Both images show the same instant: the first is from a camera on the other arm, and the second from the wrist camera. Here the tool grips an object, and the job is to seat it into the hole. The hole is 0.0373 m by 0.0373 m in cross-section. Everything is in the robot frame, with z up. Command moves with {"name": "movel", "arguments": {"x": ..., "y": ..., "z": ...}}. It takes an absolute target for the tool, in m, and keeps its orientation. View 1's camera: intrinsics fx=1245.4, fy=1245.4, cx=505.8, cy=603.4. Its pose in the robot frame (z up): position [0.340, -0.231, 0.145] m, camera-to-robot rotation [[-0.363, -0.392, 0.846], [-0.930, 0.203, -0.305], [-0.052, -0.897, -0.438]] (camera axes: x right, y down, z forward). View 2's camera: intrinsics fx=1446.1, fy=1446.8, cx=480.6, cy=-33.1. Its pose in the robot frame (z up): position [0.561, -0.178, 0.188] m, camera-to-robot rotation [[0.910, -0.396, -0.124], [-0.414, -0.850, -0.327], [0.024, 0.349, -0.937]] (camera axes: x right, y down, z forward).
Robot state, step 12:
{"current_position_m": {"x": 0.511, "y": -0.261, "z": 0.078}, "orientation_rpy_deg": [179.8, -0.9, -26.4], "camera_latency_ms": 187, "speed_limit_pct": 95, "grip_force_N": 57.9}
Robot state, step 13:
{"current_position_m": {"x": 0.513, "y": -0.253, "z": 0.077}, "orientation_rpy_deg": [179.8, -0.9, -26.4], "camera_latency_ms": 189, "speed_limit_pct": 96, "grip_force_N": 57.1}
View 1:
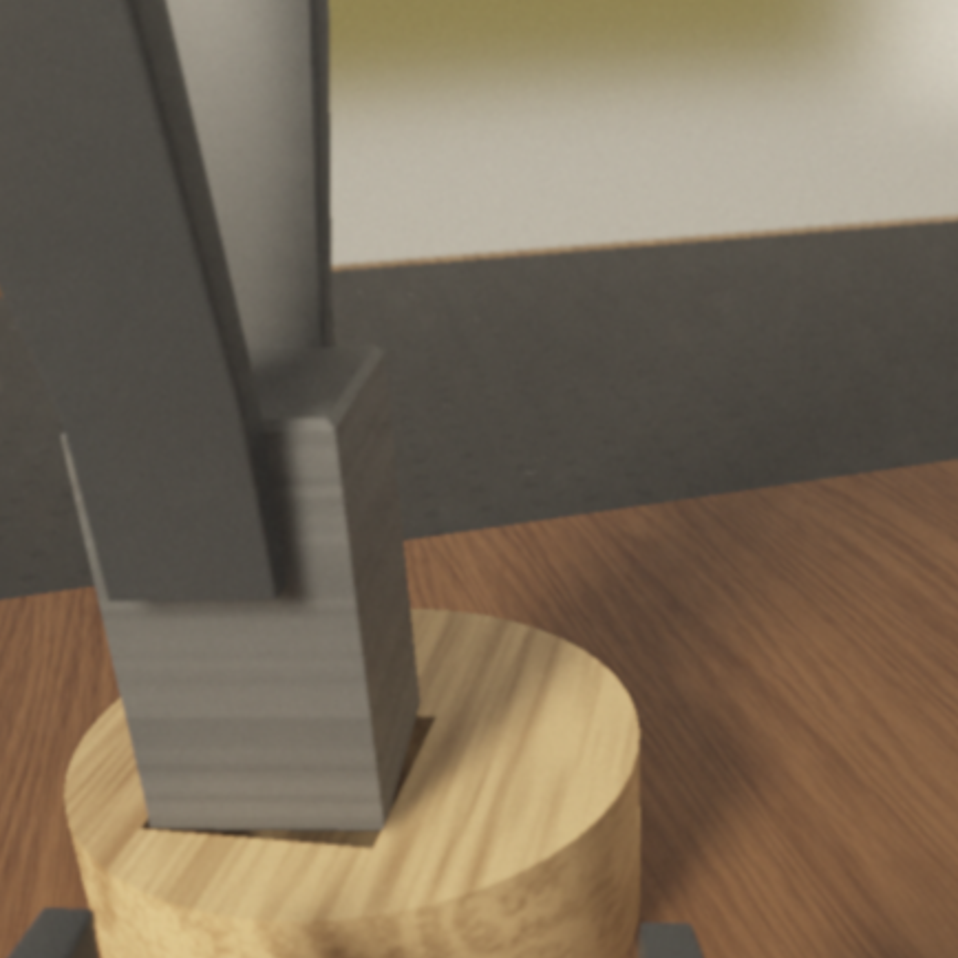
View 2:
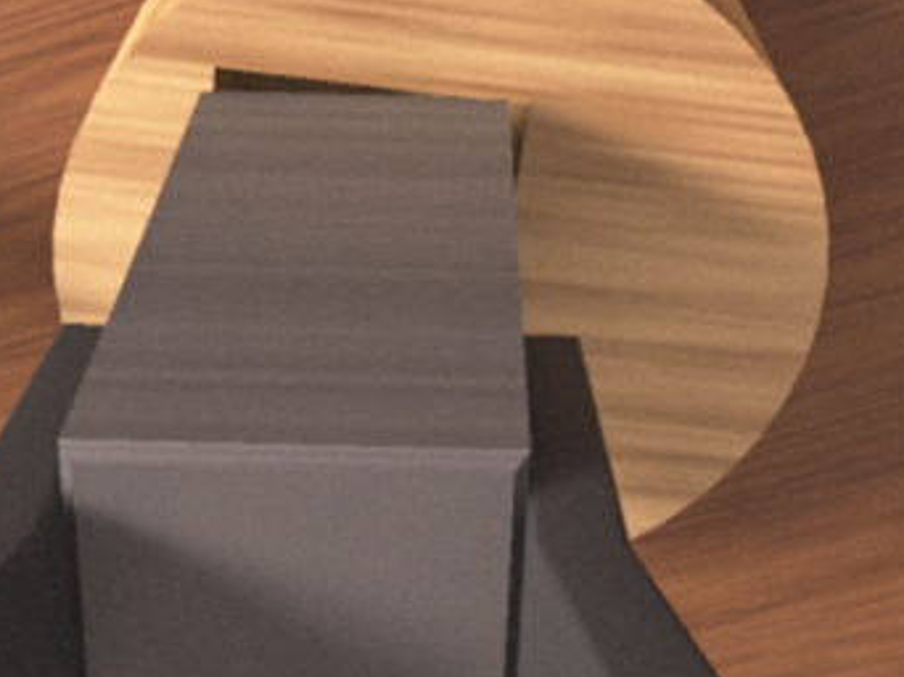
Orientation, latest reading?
[179.8, -0.9, -26.4]
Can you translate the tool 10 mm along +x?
{"name": "movel", "arguments": {"x": 0.523, "y": -0.253, "z": 0.077}}
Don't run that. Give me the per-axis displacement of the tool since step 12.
{"x": 0.002, "y": 0.008, "z": -0.001}
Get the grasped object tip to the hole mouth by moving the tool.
{"name": "movel", "arguments": {"x": 0.513, "y": -0.253, "z": 0.077}}
